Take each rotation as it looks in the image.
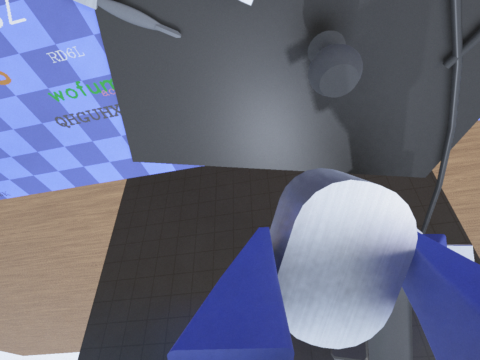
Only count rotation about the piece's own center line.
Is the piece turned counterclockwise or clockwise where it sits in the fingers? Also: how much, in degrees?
17° clockwise
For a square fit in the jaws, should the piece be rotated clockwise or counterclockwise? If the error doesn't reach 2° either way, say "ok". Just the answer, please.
Counterclockwise
